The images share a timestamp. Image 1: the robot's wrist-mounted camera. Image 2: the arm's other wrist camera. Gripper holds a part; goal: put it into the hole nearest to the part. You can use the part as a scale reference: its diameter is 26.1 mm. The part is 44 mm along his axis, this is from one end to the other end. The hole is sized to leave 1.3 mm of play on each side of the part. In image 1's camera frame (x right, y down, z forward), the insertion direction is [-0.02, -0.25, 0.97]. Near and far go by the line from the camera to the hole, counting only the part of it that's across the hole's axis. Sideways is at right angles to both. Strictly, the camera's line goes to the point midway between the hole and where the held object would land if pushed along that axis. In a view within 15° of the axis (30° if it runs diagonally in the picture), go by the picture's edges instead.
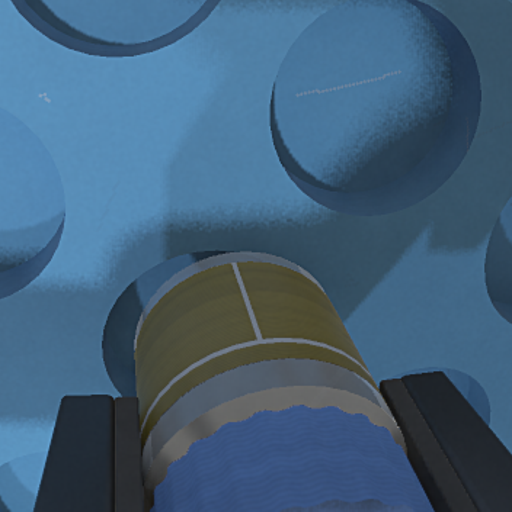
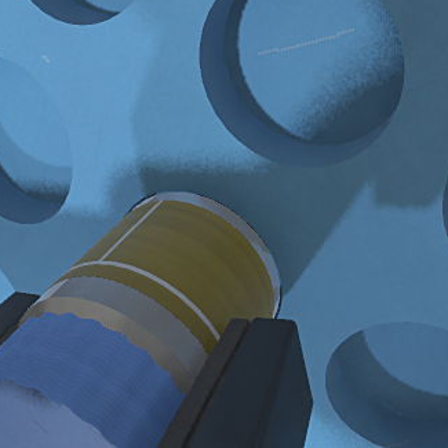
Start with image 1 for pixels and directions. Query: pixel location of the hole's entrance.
(208, 345)
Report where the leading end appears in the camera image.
(234, 334)
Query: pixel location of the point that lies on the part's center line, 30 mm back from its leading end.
(277, 490)
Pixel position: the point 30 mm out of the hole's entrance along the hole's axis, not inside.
(240, 497)
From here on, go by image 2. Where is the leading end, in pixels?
(201, 267)
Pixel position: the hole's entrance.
(195, 275)
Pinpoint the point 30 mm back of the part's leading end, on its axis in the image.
(109, 391)
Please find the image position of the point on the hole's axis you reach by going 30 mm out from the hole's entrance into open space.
(107, 394)
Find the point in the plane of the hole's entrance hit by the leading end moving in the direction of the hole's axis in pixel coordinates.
(208, 257)
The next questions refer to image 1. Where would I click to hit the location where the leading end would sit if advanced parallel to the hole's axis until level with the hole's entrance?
(231, 324)
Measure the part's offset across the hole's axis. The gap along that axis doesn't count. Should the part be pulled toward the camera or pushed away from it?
pushed
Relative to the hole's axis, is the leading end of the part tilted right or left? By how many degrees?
0.0 degrees
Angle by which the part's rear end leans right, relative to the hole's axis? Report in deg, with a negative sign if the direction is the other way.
0.0
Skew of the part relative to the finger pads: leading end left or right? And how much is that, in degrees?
0.0 degrees
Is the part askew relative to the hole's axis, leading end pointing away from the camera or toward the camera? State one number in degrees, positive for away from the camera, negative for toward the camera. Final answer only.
0.0
